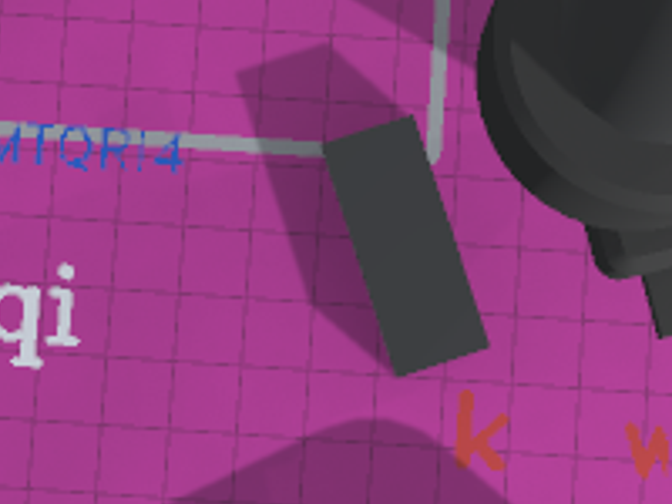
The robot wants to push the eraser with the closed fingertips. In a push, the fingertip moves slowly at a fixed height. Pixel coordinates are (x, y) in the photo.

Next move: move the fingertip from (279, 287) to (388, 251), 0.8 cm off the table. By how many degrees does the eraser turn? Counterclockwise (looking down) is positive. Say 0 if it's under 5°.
0
